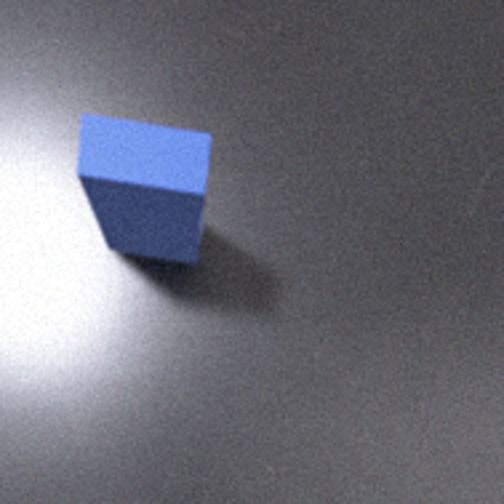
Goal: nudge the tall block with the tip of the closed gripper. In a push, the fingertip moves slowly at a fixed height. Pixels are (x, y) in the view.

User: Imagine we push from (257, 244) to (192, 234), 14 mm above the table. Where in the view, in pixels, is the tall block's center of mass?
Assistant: (150, 202)

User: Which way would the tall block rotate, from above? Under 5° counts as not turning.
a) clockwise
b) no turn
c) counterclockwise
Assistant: b
